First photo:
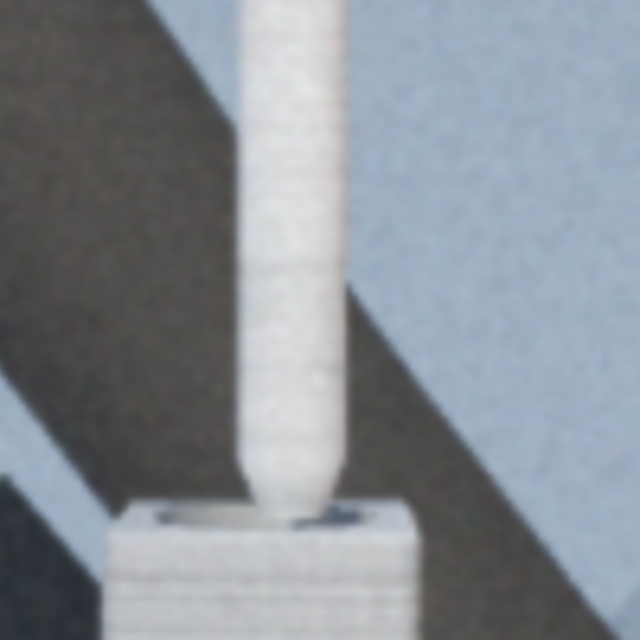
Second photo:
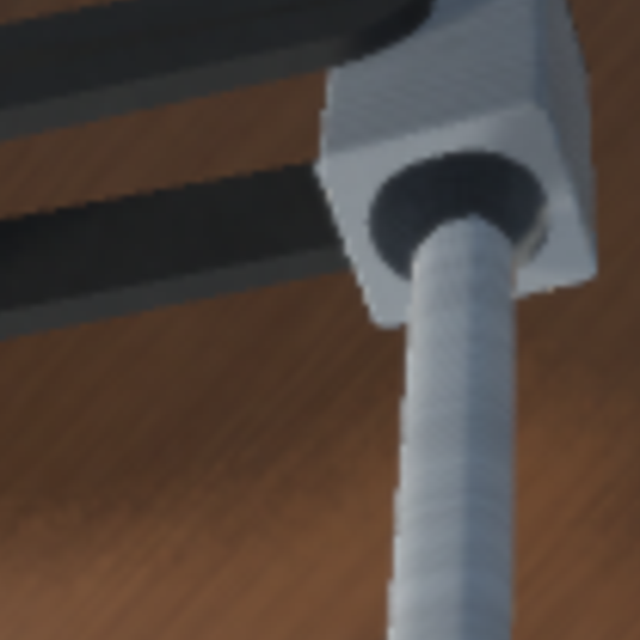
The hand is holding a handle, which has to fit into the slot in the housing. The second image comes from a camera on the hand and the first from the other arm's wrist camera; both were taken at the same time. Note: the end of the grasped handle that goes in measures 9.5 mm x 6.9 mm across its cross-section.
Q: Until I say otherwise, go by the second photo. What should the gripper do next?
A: It's lined up and straight, so push it straight in.

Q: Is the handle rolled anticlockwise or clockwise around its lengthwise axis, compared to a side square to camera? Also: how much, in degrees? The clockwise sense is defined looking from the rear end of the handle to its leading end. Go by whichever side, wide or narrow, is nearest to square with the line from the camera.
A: anticlockwise, 17.9°
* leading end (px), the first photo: [292, 514]
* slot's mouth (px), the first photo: [264, 516]
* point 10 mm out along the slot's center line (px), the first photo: [265, 363]
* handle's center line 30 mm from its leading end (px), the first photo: [294, 42]
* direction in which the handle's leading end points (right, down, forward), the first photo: [0.00, 0.98, 0.18]
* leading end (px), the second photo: [465, 238]
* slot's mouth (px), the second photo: [459, 221]
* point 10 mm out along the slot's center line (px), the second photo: [457, 281]
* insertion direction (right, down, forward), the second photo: [0.04, -0.69, 0.73]
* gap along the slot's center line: 0.2 mm
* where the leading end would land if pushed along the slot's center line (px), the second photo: [465, 237]
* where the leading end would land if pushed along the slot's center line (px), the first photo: [291, 516]
